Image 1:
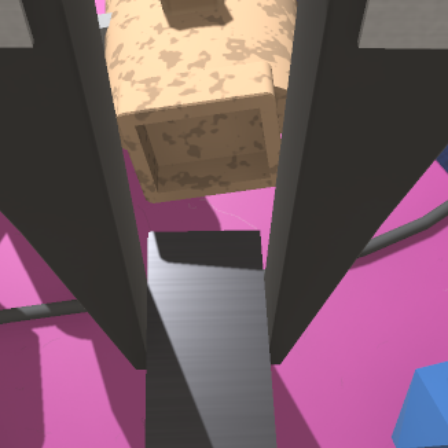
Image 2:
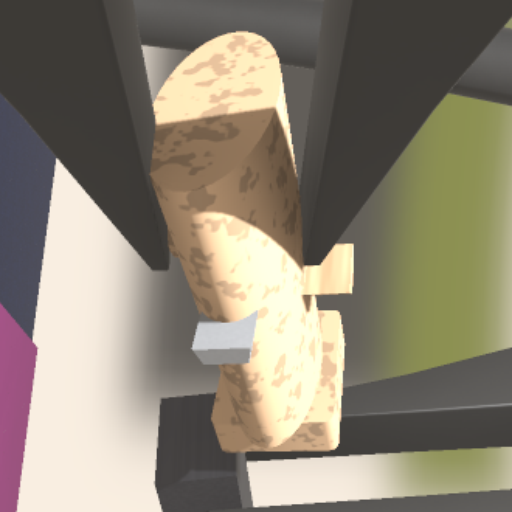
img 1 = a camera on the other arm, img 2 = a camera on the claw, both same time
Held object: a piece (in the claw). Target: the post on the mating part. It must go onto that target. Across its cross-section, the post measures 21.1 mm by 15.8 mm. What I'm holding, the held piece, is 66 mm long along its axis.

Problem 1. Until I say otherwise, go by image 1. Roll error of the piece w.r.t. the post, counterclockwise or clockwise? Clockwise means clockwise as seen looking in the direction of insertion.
Clockwise
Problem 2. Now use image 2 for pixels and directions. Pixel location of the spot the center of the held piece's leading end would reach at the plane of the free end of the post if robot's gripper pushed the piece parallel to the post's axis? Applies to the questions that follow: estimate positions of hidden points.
[289, 422]
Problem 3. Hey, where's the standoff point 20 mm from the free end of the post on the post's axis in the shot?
[182, 368]
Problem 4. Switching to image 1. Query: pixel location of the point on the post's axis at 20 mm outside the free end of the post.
[202, 176]
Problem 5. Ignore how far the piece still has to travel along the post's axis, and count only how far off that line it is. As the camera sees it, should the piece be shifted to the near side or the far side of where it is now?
the far side
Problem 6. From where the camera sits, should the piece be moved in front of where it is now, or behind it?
behind
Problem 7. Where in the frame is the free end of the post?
[205, 254]
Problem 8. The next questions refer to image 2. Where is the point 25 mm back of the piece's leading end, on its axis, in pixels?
[264, 302]
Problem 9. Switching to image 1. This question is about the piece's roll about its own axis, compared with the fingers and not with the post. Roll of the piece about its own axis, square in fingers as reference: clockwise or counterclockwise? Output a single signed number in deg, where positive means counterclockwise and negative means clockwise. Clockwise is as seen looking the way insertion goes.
-10
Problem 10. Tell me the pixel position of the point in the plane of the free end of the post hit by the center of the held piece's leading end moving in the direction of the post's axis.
[207, 193]
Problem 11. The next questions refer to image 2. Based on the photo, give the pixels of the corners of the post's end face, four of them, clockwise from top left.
[160, 398], [234, 390], [236, 475], [154, 484]
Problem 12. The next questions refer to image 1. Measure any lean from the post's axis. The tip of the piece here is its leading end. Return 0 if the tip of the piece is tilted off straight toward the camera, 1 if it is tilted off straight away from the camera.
0
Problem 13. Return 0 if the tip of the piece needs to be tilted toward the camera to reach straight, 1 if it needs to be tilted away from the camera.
1
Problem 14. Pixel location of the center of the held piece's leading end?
[206, 153]
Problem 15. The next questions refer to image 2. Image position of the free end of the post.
[196, 435]
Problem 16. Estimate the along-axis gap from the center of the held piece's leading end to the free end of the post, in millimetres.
9
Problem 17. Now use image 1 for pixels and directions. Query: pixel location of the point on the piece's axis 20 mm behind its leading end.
[203, 82]
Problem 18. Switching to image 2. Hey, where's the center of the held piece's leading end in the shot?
[286, 392]
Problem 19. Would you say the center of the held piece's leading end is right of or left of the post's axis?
Right
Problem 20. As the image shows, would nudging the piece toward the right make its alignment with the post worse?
Yes
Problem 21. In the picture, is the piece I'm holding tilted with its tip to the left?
No
